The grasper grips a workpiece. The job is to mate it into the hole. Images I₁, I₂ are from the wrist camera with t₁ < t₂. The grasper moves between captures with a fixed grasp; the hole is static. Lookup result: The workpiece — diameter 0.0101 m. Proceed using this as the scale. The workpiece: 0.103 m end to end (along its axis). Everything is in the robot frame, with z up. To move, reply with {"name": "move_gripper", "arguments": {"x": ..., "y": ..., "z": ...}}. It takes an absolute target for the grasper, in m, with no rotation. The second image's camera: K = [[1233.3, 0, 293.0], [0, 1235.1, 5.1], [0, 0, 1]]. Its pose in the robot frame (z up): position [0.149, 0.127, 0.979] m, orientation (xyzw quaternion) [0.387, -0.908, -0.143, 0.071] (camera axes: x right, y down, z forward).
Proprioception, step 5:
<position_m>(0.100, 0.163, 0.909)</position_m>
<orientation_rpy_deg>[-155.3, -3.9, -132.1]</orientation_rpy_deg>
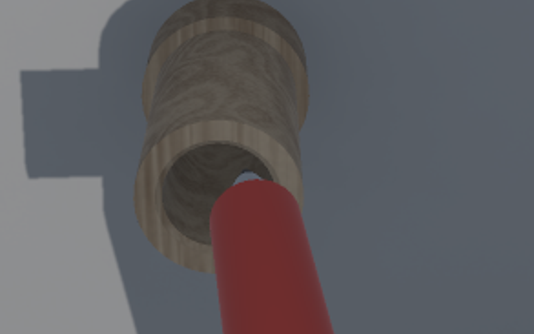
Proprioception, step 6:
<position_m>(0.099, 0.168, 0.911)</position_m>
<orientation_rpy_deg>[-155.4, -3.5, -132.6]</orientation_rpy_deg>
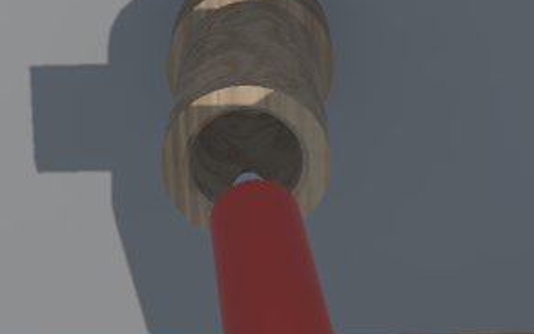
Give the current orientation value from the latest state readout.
[-155.4, -3.5, -132.6]

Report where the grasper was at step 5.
(0.100, 0.163, 0.909)

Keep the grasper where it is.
{"name": "move_gripper", "arguments": {"x": 0.099, "y": 0.168, "z": 0.911}}

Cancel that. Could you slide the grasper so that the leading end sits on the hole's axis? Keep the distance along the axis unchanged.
{"name": "move_gripper", "arguments": {"x": 0.097, "y": 0.170, "z": 0.911}}
